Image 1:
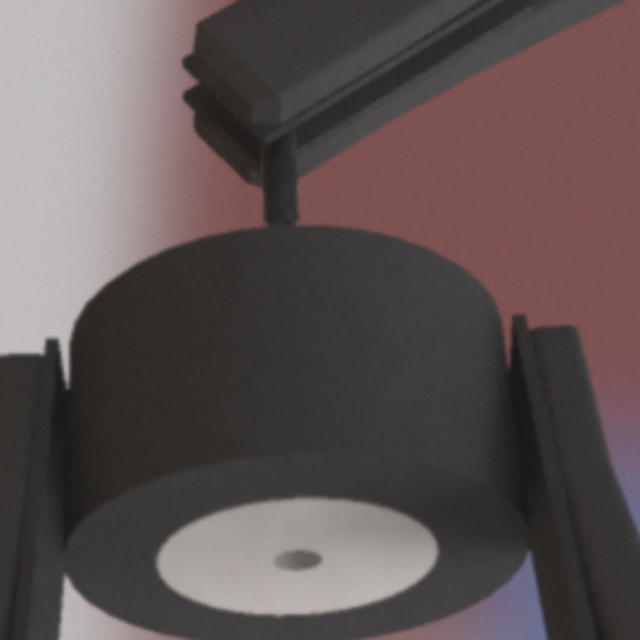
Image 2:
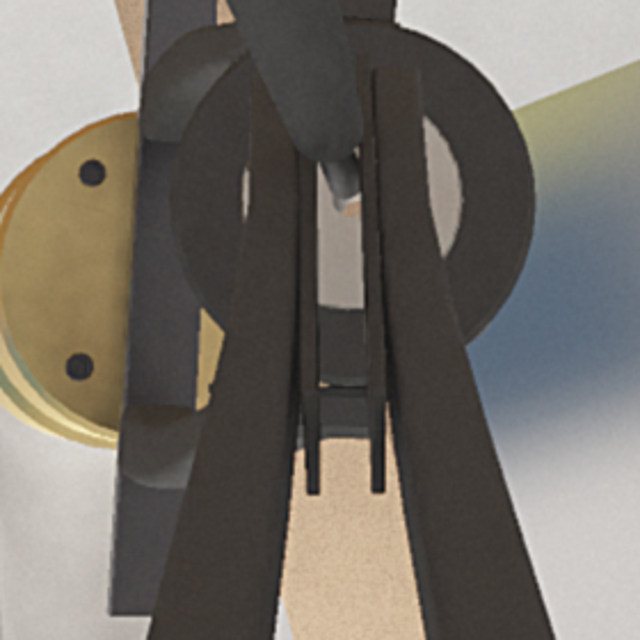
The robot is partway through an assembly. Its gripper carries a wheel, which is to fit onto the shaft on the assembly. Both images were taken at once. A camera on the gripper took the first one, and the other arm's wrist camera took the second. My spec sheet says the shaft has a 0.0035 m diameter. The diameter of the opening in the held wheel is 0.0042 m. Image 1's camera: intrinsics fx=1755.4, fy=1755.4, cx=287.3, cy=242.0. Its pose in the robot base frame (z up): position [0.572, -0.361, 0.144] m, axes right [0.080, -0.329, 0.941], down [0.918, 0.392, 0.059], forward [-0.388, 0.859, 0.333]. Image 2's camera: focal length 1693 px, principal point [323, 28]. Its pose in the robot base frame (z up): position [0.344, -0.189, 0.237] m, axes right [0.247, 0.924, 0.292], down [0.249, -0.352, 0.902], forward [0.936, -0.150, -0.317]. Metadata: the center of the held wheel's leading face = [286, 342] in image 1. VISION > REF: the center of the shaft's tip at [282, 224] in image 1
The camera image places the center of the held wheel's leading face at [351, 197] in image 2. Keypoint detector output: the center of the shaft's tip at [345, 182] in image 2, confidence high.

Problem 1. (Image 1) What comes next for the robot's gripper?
It's lined up and straight, so slide it straight on.
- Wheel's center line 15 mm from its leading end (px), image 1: [294, 491]
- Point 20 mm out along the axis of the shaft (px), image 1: [292, 409]
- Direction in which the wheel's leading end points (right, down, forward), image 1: [-0.04, -0.83, 0.56]
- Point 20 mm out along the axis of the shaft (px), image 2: [353, 206]
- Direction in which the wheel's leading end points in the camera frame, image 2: [-0.06, -0.22, -0.97]
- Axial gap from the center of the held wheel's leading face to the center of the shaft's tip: 13.0 mm
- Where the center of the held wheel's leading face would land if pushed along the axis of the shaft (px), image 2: [345, 180]
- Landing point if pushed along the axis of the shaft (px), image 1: [280, 224]
